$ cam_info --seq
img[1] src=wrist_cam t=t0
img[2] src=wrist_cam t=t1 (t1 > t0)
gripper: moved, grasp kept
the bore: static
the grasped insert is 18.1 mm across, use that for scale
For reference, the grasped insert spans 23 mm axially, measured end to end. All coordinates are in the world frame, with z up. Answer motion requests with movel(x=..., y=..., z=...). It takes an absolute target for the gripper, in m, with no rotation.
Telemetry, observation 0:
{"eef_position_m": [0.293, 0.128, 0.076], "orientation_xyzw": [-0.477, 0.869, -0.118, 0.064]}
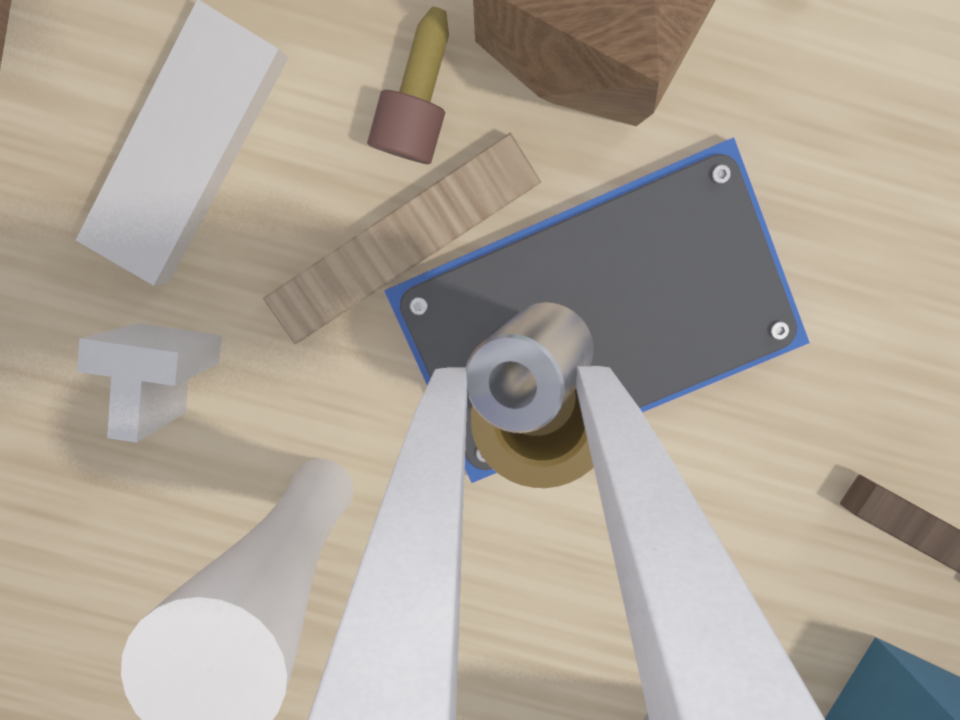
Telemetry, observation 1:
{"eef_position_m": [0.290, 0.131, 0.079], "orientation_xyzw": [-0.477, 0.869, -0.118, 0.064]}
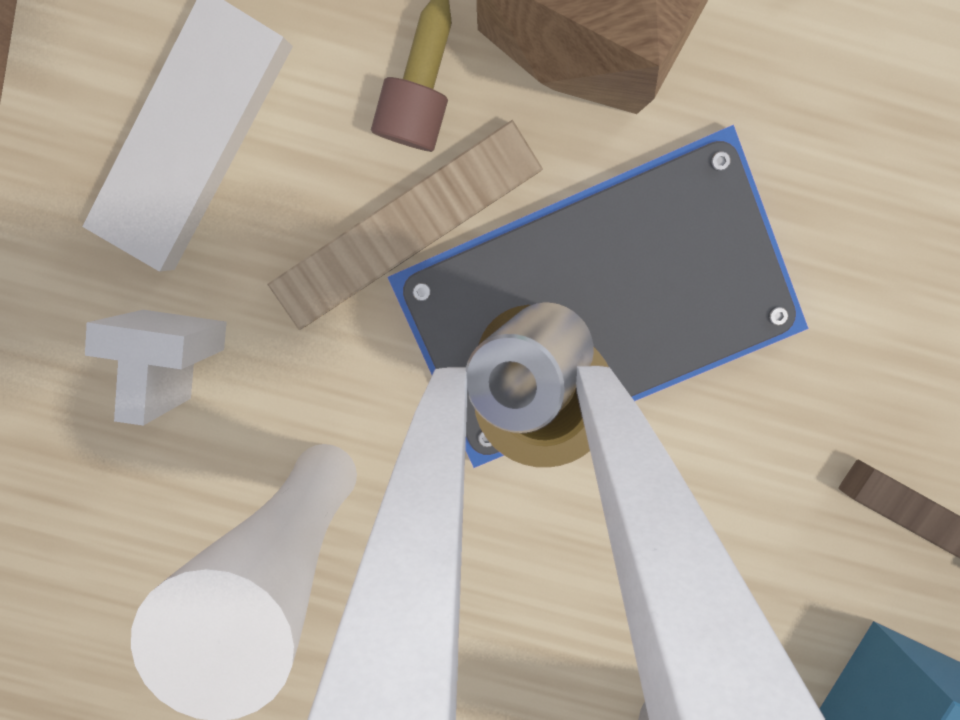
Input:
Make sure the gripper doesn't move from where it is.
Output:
movel(x=0.290, y=0.131, z=0.079)

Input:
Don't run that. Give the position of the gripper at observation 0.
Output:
[0.293, 0.128, 0.076]
